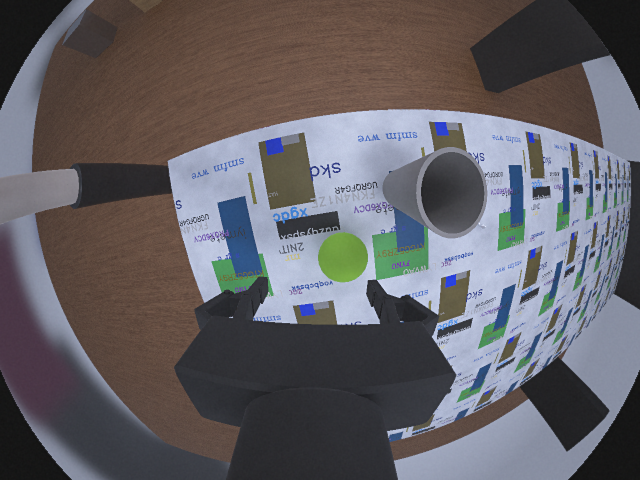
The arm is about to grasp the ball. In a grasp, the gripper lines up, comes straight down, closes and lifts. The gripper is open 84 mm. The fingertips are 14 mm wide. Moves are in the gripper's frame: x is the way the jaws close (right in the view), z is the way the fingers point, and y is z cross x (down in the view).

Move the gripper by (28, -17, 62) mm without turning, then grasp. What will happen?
It's held firmly, and lifts cleanly.

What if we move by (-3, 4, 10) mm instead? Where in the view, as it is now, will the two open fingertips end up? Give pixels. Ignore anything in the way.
(267, 283) and (360, 285)

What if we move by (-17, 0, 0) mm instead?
(248, 283) and (346, 287)

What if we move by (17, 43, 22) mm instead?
(292, 313) and (373, 314)

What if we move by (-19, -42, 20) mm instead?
(250, 230) and (344, 232)

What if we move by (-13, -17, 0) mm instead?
(252, 264) and (353, 268)

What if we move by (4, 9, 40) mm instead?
(281, 275) and (362, 277)

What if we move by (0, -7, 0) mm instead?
(267, 276) and (367, 279)

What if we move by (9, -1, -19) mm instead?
(273, 294) and (382, 296)
